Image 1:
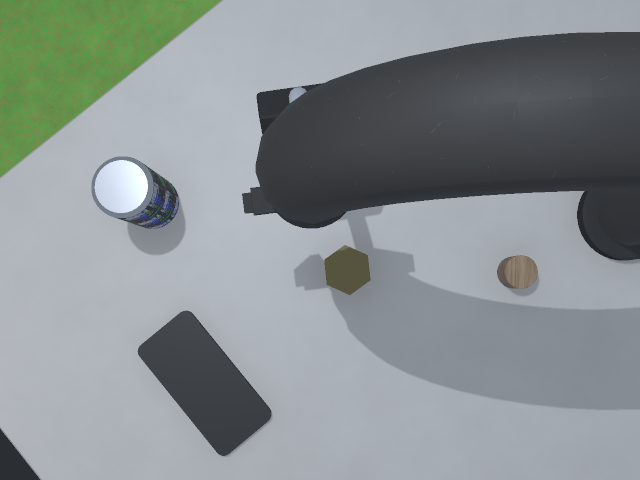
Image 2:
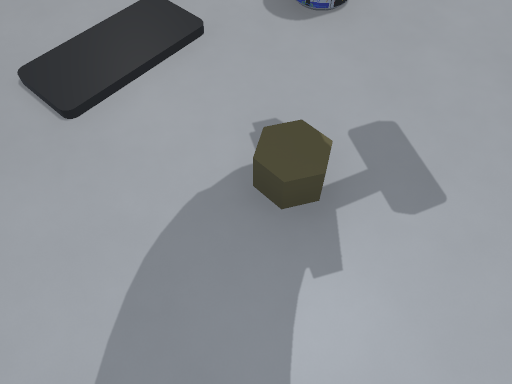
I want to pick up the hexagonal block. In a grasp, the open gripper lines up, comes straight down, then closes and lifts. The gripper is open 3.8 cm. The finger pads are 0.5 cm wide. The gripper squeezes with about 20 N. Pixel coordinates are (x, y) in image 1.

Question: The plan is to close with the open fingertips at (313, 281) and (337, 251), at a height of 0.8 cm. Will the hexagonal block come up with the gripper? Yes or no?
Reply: No
